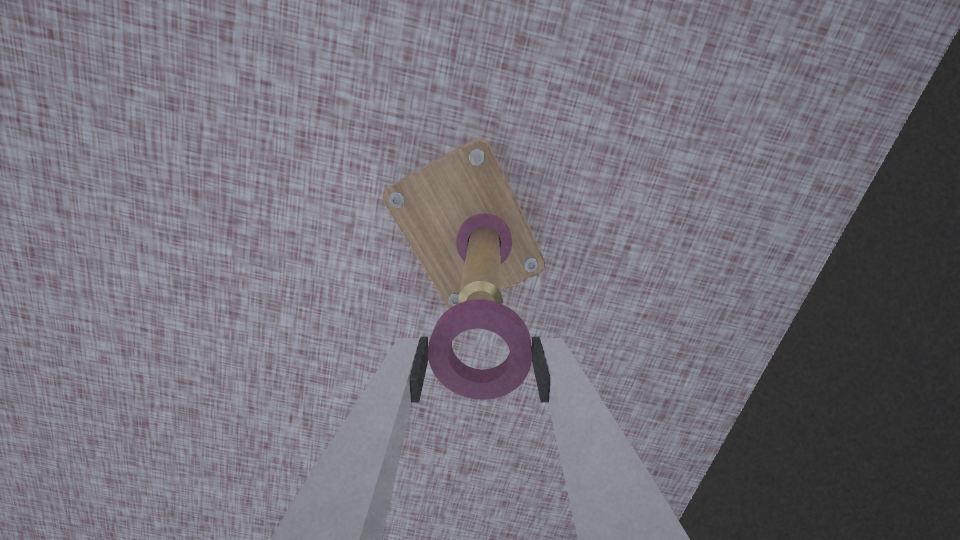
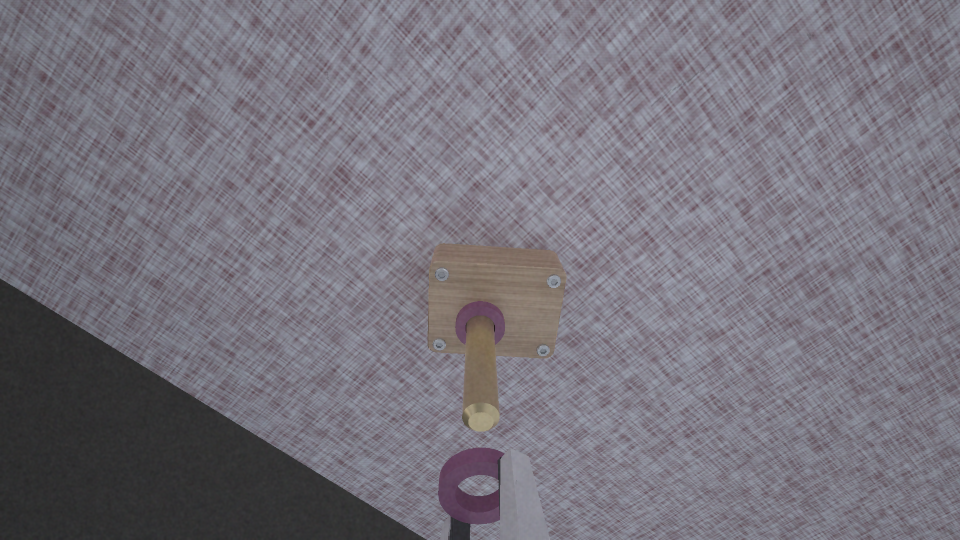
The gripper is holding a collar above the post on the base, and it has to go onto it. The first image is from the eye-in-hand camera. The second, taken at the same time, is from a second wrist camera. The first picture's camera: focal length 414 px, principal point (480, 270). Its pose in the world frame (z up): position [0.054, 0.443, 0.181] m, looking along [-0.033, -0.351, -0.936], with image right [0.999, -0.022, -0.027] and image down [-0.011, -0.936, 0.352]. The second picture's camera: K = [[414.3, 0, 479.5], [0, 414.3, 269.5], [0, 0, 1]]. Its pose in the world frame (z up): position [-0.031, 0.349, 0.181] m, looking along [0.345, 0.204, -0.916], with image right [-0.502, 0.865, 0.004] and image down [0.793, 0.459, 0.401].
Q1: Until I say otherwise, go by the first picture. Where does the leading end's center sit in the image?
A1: (481, 344)

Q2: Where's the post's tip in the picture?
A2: (480, 304)

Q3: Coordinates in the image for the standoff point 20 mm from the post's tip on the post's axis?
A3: (478, 344)

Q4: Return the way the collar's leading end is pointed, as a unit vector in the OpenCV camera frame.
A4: [0.08, -0.35, 0.93]

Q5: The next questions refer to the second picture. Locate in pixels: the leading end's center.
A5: (479, 478)

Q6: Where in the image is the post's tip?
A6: (480, 422)

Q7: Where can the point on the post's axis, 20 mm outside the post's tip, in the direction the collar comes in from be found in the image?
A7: (481, 477)

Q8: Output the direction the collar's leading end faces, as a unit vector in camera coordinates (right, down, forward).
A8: [-0.03, -0.36, 0.93]

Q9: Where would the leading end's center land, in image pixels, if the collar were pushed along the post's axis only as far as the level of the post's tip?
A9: (479, 423)

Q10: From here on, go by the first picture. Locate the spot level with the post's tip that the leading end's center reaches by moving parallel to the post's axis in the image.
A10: (483, 304)

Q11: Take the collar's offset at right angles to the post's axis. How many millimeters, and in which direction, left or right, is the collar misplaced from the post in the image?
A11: 0.7 mm, right

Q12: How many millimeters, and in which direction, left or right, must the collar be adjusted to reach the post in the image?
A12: 0.7 mm, left
